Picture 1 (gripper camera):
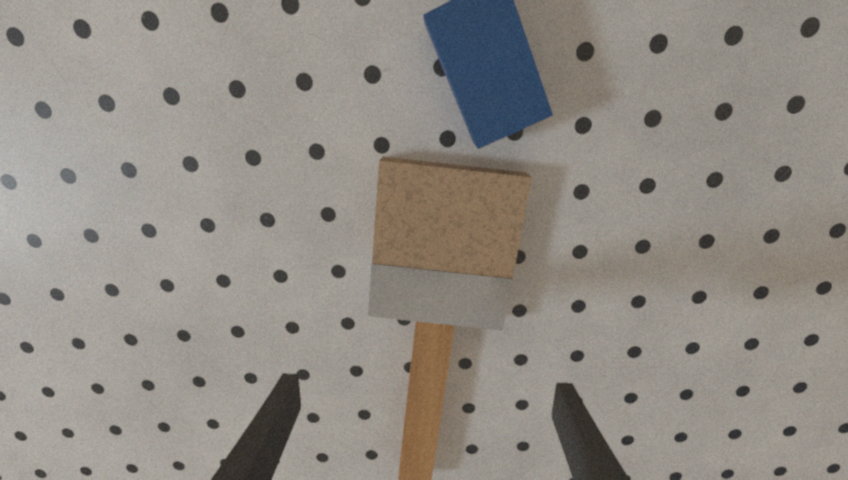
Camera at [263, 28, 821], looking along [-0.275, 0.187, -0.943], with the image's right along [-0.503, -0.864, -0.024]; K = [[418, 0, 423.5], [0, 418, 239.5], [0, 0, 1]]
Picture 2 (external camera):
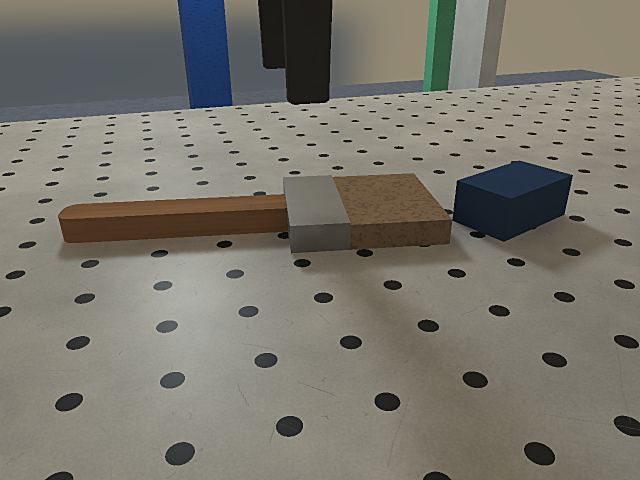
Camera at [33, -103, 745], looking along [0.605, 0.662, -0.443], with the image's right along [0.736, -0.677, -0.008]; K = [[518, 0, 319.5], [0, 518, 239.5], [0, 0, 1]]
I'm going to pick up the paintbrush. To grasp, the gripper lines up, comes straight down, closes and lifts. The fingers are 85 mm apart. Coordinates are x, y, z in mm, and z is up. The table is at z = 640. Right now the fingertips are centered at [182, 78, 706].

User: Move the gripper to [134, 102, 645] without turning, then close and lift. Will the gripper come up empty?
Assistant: No.
